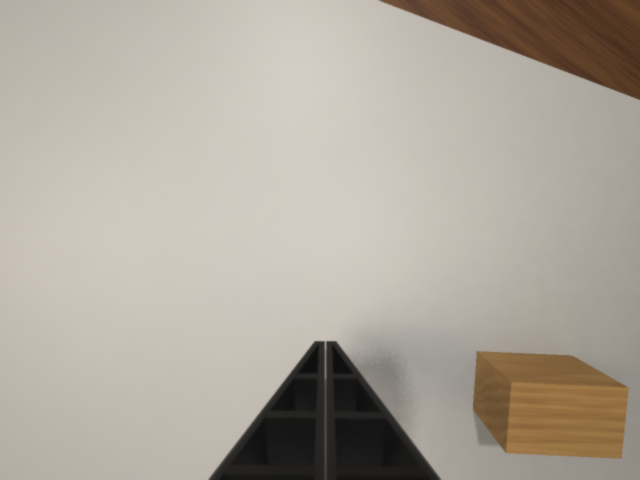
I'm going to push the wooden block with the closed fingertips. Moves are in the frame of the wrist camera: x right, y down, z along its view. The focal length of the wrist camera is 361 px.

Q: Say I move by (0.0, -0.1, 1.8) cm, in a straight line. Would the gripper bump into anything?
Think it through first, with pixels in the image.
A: Path of the gripper's tip: (325, 359) to (325, 340)
Height above the table: 1.4 cm to -0.4 cm
After 1.3 cm, a finger hits the table at (325, 360).
Answer: Yes.

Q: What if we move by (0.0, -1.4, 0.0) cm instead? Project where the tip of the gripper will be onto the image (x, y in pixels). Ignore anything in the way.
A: (325, 314)

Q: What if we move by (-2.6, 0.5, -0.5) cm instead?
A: (239, 381)
